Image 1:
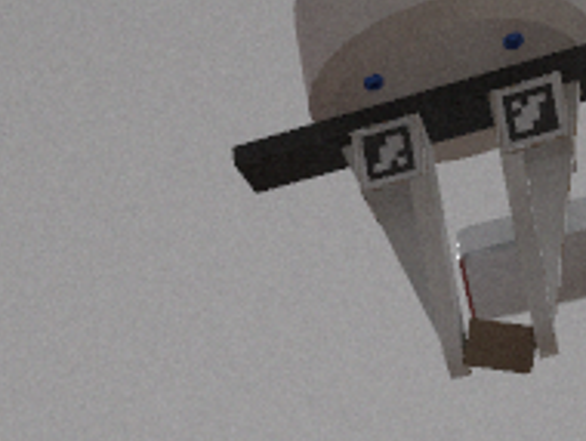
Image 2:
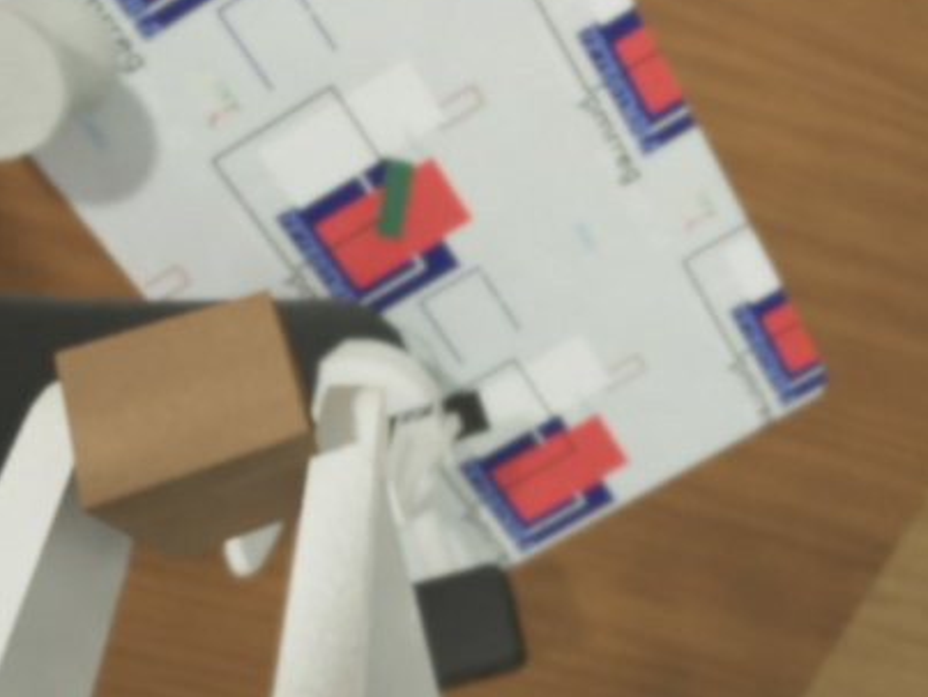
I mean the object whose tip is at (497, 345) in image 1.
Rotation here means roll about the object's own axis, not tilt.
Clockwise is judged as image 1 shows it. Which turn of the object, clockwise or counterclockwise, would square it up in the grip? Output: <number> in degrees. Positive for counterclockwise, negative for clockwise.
21
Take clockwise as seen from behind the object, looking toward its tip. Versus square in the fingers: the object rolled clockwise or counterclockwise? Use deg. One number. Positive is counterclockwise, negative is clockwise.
21
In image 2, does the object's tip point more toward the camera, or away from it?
Away
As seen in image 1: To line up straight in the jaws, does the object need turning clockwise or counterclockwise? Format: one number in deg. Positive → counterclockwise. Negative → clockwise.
21
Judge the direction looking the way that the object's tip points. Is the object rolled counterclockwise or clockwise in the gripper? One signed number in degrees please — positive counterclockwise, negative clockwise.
21
